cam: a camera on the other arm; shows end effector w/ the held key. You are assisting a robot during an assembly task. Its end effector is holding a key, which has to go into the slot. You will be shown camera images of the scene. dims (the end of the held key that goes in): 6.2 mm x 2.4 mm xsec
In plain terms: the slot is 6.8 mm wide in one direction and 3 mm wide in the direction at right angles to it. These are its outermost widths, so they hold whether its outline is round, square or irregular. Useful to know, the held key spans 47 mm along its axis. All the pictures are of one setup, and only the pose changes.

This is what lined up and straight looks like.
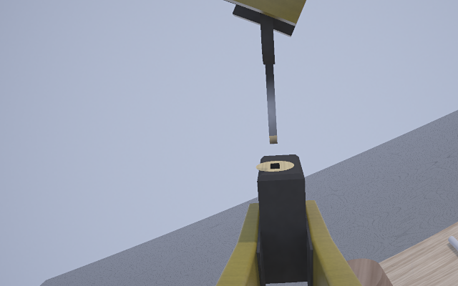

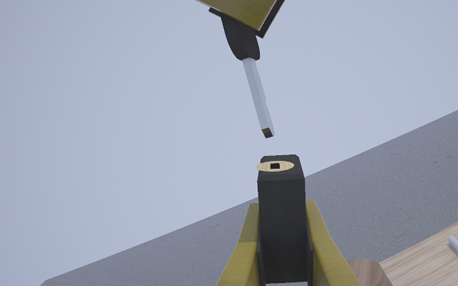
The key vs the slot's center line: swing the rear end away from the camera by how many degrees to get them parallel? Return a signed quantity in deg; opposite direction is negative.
-8
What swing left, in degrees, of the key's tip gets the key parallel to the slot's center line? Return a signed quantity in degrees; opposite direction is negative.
12
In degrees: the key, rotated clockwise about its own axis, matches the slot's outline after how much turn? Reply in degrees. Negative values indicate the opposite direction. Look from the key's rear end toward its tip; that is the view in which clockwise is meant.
-12
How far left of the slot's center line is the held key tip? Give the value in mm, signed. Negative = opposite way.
0.9

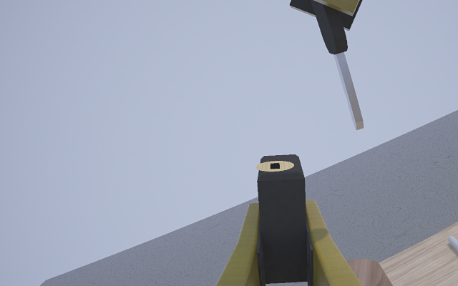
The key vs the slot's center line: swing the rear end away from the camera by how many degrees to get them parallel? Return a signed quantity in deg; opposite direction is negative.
7
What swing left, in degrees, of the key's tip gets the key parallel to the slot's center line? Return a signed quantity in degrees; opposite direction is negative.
15
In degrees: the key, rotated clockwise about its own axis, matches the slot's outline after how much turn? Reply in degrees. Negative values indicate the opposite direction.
-2
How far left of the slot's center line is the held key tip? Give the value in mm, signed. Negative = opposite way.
-27.1

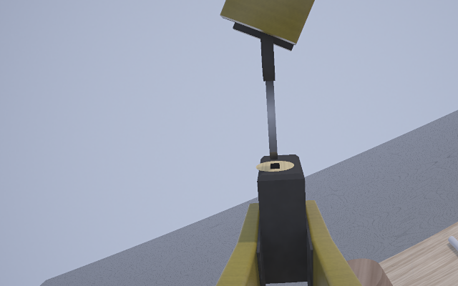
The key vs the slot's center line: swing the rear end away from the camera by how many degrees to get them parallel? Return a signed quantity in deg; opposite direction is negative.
0
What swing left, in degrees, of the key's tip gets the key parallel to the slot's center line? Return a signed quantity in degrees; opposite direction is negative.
0
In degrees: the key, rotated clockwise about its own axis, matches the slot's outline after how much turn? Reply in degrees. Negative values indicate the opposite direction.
0
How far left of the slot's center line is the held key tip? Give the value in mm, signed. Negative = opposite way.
0.2
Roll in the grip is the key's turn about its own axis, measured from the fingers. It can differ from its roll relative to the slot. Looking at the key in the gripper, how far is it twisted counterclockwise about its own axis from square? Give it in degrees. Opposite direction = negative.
0

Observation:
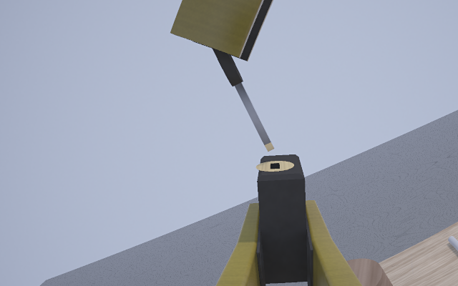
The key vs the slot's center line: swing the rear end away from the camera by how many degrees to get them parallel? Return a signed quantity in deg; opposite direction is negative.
1
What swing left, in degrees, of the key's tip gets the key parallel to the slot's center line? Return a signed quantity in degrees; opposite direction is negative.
23
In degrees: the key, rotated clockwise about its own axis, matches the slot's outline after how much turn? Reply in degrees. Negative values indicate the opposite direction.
4
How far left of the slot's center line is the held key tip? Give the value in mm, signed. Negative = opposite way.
0.9
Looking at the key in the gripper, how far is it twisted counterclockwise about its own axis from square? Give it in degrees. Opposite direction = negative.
4

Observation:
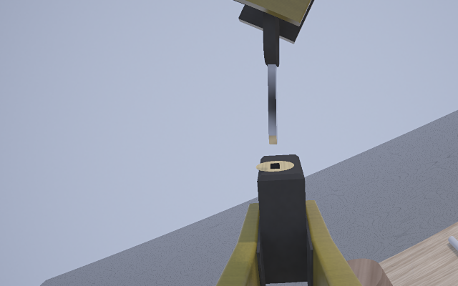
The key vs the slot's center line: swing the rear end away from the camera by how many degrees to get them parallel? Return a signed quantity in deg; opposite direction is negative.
-5
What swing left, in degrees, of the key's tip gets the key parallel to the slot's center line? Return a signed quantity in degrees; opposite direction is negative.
-2
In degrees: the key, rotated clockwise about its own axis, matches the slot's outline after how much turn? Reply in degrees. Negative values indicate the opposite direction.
-4
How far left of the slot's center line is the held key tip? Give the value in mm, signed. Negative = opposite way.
0.1

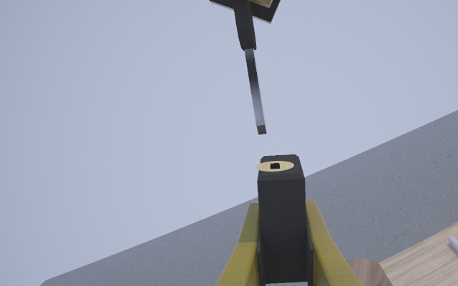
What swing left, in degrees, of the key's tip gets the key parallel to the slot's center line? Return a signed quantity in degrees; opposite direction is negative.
6
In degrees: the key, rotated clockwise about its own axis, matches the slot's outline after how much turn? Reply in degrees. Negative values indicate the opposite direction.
0
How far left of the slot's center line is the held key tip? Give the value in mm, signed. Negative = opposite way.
3.1
